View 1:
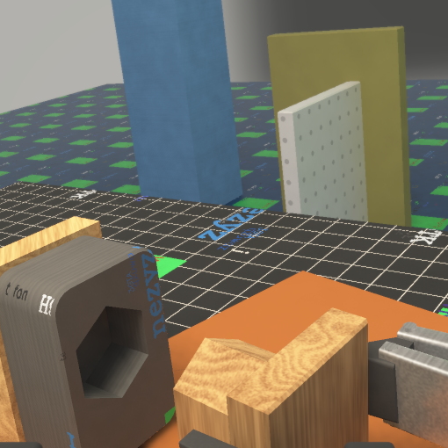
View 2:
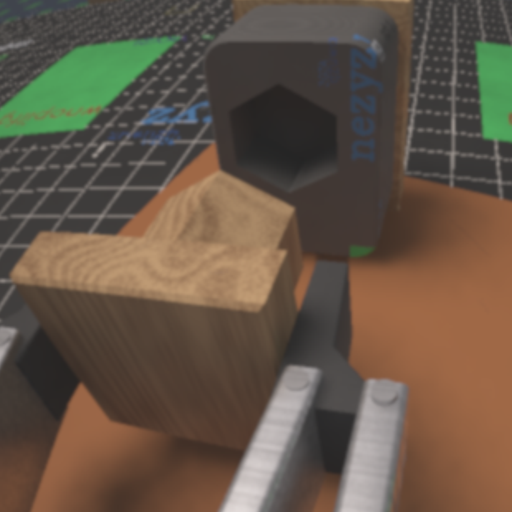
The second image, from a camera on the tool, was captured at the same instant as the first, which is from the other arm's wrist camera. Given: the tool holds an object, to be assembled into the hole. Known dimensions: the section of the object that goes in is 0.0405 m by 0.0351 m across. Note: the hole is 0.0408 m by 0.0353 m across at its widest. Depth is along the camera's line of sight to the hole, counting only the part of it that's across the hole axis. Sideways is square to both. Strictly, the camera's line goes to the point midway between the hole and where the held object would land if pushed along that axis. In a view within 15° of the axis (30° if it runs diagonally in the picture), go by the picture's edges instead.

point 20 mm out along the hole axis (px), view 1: [151, 366]
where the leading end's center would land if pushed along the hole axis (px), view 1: [116, 354]
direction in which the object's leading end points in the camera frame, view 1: [-0.75, -0.16, 0.64]
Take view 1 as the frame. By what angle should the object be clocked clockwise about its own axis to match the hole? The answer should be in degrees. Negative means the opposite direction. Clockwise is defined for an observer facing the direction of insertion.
1
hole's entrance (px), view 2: [283, 140]
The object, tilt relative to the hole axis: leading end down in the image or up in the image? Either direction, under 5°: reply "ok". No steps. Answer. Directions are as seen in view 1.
ok
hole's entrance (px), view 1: [114, 352]
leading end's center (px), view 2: [235, 233]
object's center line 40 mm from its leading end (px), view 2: [174, 356]
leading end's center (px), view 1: [209, 387]
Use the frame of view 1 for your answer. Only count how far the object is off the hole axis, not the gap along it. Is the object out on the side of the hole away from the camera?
Yes
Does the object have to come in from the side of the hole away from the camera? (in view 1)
Yes
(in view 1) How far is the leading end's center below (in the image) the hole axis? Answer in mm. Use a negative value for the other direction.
0.2
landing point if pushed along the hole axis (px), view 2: [286, 143]
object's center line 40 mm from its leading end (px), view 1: [307, 432]
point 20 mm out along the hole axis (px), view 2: [263, 173]
